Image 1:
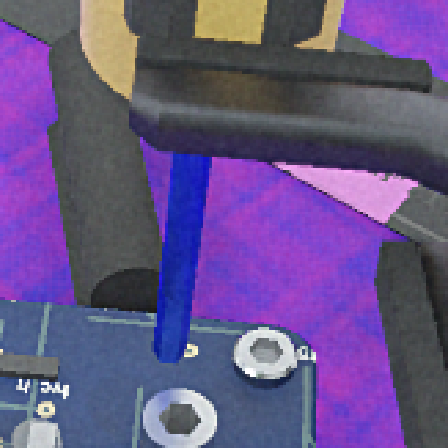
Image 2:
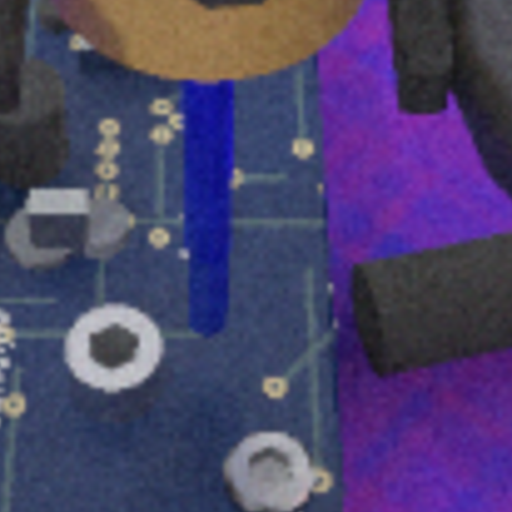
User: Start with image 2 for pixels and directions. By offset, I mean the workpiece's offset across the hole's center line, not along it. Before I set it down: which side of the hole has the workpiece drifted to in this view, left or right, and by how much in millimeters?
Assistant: Right, 7.1 millimeters

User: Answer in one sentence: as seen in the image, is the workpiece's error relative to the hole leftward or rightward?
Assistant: Its error is rightward.

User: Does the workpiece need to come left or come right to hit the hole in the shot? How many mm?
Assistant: Left, 7.1 mm

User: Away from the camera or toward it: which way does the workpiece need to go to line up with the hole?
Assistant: toward
